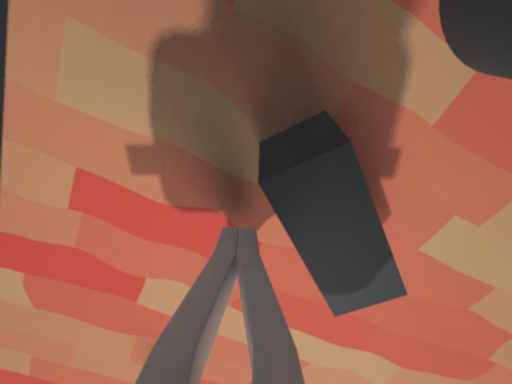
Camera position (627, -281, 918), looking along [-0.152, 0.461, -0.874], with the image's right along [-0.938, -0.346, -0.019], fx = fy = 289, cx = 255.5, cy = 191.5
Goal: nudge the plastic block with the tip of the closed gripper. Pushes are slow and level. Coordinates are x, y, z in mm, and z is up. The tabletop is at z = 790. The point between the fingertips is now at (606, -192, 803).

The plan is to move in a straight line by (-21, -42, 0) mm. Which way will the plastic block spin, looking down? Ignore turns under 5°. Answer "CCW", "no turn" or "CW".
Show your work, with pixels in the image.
The push goes from (239, 240) to (314, 184).
In the image, it goes mostly right.
The center of mass is at (330, 215). Projected to the push's height, it's at (326, 206).
The push's line passes above the center of mass.
Pushing right, above the center of mass, turns it clockwise.
Answer: CW
